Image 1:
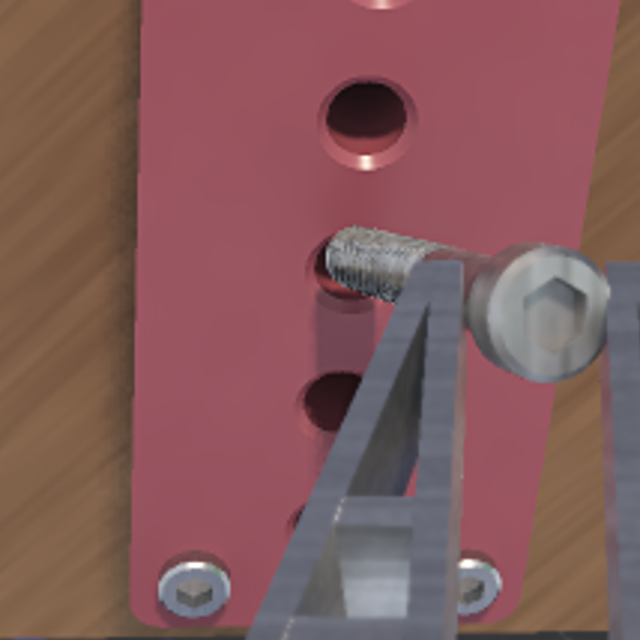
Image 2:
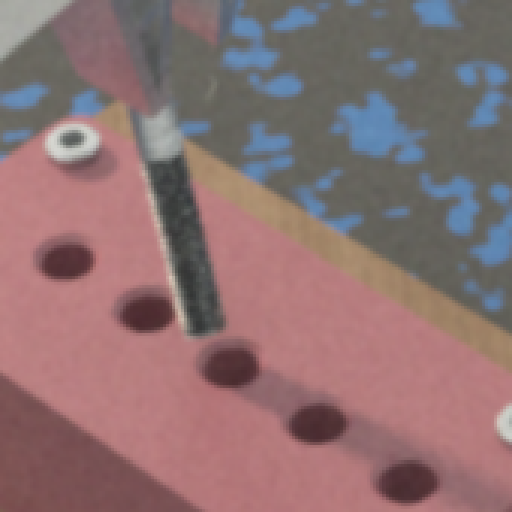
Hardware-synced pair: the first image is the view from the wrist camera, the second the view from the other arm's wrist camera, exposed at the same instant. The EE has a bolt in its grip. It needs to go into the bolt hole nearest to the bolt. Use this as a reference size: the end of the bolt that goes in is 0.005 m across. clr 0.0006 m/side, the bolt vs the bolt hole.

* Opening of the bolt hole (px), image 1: (353, 272)
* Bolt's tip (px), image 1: (355, 257)
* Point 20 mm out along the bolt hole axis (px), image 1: (379, 414)
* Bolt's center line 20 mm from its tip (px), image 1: (449, 284)
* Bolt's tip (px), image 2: (205, 331)
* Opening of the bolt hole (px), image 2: (230, 362)
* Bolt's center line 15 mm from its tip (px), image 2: (171, 194)
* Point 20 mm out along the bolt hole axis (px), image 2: (209, 217)
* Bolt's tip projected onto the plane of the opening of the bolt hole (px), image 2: (209, 351)
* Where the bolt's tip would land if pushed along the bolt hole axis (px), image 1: (352, 239)
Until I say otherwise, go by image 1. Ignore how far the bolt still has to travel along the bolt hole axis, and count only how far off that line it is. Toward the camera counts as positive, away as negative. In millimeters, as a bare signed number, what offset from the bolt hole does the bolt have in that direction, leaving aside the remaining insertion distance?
3.0
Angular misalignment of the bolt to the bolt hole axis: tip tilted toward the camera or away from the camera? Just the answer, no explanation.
Away
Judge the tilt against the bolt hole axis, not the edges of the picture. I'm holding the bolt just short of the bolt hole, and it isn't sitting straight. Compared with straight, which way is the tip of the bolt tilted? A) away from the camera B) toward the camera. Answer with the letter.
A
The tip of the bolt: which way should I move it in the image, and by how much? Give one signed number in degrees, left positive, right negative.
-17°
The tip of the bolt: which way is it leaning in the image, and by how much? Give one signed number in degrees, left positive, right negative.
17°
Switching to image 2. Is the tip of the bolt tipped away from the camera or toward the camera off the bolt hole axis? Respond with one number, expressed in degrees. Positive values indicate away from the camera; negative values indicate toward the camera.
-26
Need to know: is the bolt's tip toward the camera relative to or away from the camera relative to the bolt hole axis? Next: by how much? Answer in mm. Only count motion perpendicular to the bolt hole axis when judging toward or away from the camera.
2.1 mm away
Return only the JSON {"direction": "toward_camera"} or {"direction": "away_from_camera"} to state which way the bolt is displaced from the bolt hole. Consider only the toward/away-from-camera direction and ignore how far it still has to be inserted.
{"direction": "away_from_camera"}
